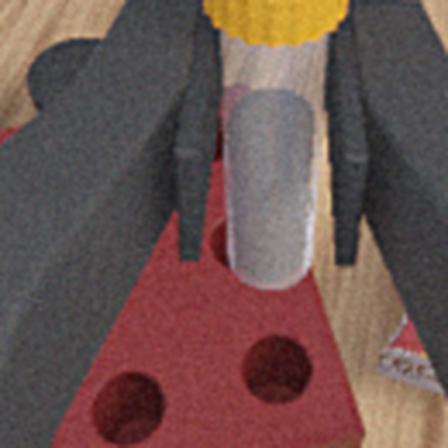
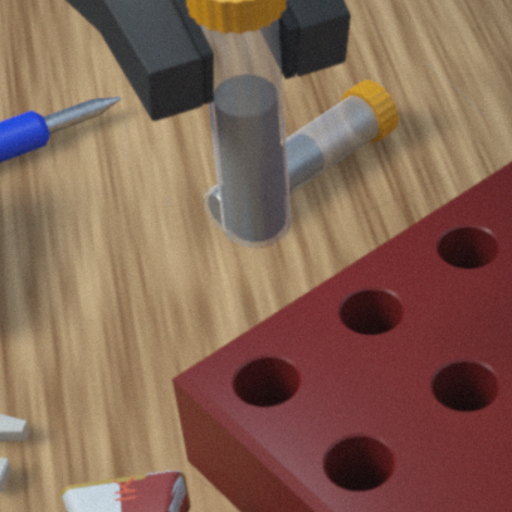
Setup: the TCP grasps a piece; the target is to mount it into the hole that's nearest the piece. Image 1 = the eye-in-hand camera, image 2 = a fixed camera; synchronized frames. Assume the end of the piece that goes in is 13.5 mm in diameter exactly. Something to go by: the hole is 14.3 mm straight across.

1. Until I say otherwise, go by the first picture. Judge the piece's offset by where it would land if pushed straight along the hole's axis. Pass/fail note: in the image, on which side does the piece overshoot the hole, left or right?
Left
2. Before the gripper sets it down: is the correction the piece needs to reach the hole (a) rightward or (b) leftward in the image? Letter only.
a
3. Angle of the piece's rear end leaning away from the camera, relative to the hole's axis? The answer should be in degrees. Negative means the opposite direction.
3.4
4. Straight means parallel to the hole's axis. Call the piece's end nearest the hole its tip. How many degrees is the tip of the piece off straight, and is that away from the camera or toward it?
3.4°, toward the camera
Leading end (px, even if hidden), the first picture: [269, 256]
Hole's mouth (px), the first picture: [276, 367]
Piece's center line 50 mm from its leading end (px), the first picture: [274, 28]
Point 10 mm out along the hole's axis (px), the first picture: [277, 347]
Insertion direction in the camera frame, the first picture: [-0.02, 0.67, 0.74]
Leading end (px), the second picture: [257, 225]
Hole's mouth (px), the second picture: [266, 380]
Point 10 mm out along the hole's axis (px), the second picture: [263, 349]
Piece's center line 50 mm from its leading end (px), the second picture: [239, 24]
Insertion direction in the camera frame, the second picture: [0.03, 0.72, 0.69]
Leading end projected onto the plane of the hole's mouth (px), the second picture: [275, 377]
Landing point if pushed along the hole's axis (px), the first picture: [267, 366]
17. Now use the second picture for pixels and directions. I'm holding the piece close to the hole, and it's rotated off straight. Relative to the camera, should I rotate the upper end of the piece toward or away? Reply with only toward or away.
away
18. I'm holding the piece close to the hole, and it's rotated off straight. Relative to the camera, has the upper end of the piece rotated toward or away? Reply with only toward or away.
toward
